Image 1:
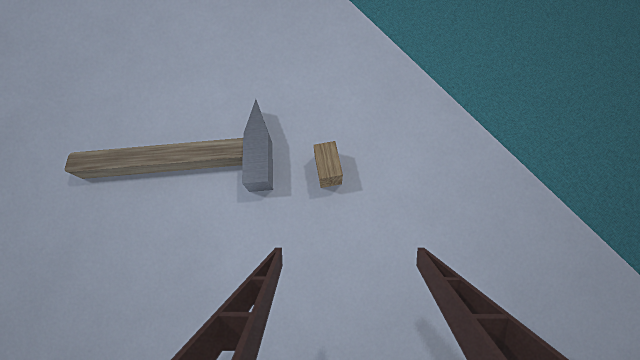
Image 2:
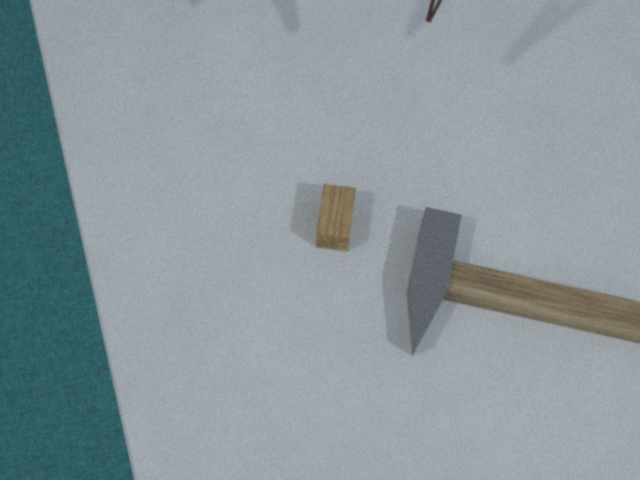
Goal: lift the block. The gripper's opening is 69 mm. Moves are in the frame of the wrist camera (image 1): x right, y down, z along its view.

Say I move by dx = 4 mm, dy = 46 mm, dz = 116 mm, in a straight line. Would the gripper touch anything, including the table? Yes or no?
Yes

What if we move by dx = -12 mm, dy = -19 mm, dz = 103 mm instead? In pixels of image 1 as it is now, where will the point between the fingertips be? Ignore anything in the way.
(323, 202)

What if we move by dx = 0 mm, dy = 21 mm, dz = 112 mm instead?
(336, 244)

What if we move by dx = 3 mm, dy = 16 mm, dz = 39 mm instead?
(347, 264)

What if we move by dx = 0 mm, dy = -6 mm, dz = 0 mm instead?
(349, 245)

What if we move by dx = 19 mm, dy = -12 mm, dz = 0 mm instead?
(385, 232)

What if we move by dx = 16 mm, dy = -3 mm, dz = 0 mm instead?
(379, 250)

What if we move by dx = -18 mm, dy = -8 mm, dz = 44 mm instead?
(315, 226)

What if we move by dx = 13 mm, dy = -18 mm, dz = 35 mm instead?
(364, 213)
